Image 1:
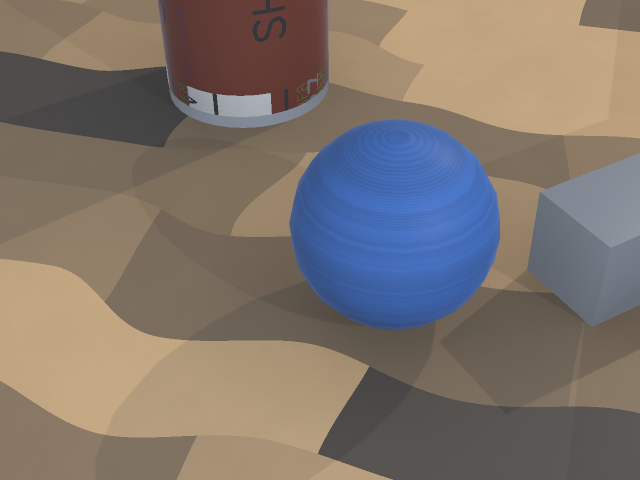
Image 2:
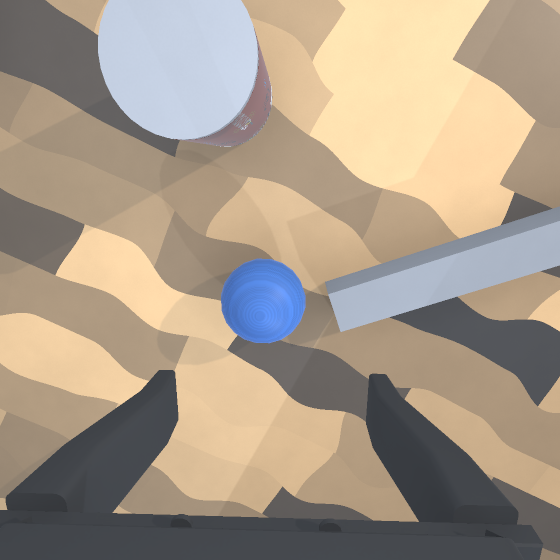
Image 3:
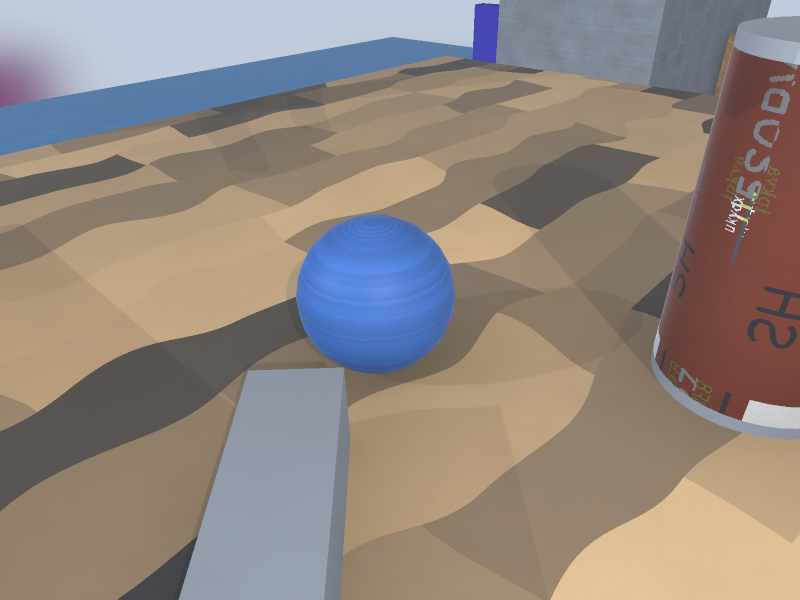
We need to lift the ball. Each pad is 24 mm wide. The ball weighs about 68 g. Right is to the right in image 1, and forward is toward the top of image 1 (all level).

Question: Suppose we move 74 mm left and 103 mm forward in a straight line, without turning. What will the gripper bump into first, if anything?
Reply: Nothing
